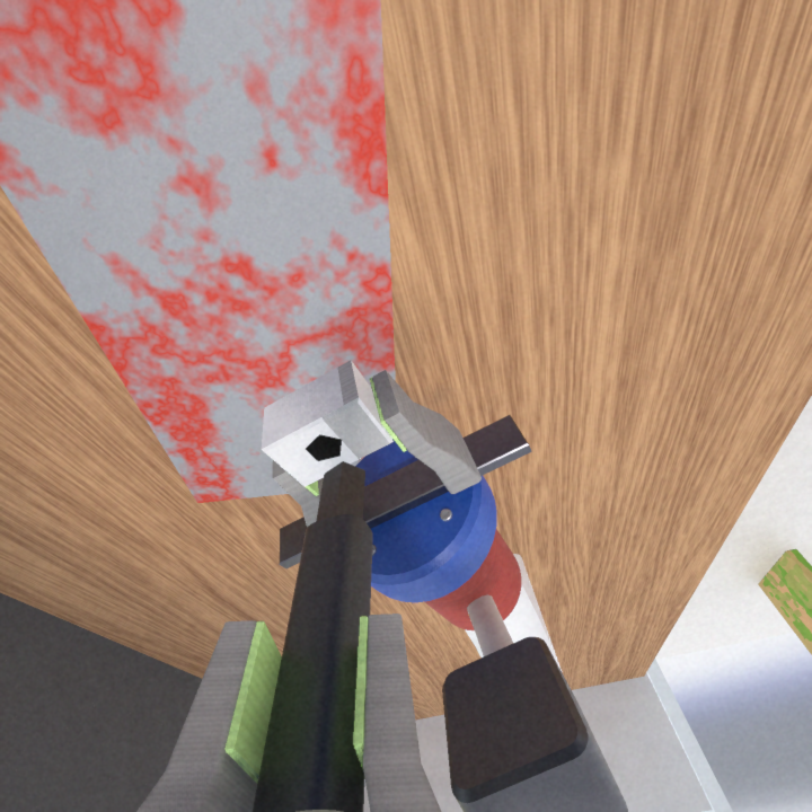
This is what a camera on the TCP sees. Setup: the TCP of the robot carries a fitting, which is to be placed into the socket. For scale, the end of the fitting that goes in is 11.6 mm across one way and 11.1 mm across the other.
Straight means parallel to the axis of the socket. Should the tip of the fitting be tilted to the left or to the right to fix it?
The tip should be tilted to the left.
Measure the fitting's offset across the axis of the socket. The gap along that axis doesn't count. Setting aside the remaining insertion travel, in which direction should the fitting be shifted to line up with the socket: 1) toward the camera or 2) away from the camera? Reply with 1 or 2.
2
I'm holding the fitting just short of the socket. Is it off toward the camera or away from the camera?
It's off toward the camera.
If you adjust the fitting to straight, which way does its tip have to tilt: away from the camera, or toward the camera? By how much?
Toward the camera, 3 degrees
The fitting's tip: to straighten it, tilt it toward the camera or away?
Toward, by 3°.
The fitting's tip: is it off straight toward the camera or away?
Away, by 3°.
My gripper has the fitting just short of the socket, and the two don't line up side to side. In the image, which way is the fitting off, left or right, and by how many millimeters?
Right, 5.2 mm
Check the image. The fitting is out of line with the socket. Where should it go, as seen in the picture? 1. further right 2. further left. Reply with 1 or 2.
2
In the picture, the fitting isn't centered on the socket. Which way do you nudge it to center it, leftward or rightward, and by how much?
Leftward, 5.2 mm
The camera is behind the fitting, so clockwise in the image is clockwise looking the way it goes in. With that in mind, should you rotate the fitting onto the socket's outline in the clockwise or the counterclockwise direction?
Rotate it in the counterclockwise direction.
